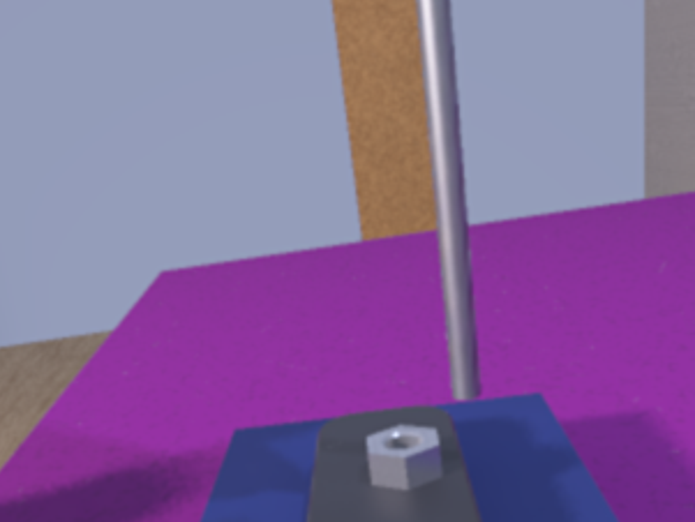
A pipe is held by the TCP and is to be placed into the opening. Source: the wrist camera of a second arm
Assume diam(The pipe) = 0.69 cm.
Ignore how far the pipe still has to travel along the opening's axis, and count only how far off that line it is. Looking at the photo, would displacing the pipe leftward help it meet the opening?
Yes

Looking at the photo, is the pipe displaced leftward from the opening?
No

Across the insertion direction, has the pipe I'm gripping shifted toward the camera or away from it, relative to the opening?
It has shifted away from the camera.

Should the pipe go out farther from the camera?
No

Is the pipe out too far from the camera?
Yes
